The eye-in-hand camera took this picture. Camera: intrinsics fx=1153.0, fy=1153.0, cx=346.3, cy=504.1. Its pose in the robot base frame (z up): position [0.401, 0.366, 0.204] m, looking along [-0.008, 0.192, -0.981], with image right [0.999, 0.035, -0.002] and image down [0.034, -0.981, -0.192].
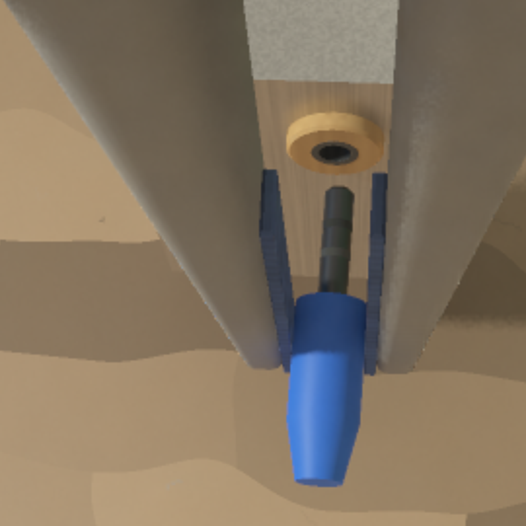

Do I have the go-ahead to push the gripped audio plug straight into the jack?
No. Tilt the gripped audio plug's back end 3° to the near side, pivoting on its tip. Shift the gripped audio plug 1 mm left and 2 mm to the far side. Then slide it straight in.
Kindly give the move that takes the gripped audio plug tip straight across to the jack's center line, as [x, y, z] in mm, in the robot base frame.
[-0.8, 0.0, -1.8]
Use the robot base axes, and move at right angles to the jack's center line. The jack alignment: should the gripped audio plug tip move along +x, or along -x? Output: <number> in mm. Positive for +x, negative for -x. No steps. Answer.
-1
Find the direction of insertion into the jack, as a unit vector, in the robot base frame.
[0.00, 1.00, 0.00]
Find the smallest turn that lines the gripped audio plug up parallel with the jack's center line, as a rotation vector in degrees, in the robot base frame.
[-3, 0, 2]
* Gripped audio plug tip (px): [340, 190]
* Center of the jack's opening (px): [334, 153]
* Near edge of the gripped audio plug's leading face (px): [340, 185]
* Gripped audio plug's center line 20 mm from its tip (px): [328, 354]
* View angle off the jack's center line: 62°
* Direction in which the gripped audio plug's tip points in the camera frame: [0.07, -0.99, 0.15]
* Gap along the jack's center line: 6 mm
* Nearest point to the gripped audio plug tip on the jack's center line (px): [333, 196]
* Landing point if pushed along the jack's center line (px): [341, 146]
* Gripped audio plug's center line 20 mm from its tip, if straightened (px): [333, 352]
